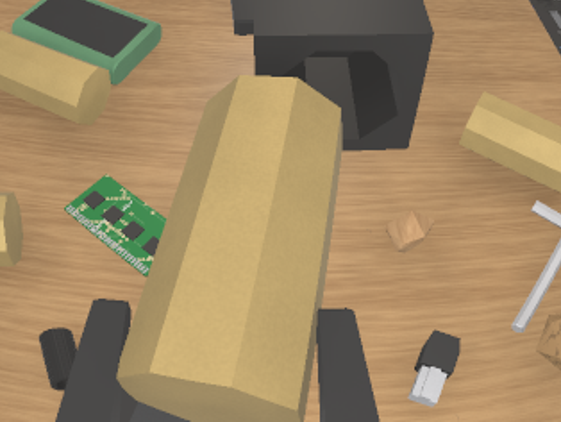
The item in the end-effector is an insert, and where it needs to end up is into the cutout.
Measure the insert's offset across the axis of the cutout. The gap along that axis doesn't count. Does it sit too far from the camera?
No.

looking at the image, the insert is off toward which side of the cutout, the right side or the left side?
the left side

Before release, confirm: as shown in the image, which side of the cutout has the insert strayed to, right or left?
Left

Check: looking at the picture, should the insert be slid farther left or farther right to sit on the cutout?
Farther right

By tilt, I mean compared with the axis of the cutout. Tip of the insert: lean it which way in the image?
Left
